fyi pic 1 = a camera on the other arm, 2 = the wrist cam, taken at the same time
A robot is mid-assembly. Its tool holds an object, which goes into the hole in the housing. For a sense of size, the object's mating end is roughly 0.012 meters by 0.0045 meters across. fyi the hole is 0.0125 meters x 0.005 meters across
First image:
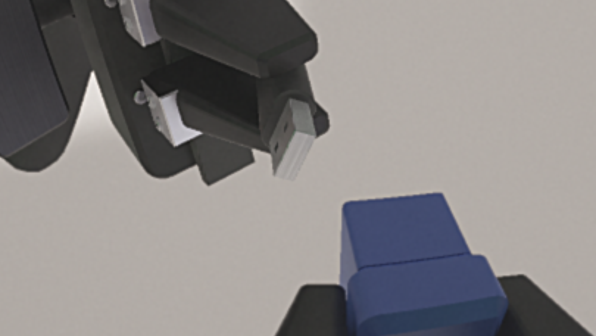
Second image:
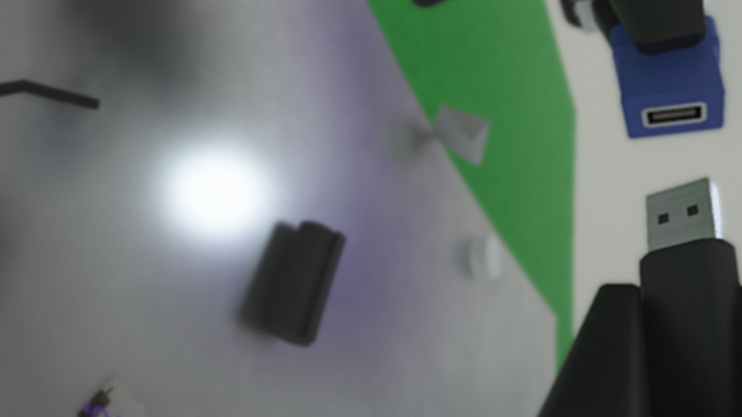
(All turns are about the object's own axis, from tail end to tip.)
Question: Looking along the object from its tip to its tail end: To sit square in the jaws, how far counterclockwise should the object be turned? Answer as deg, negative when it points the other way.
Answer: 30.5

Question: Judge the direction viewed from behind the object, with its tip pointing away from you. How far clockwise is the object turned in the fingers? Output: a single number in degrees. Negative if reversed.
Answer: -30.5
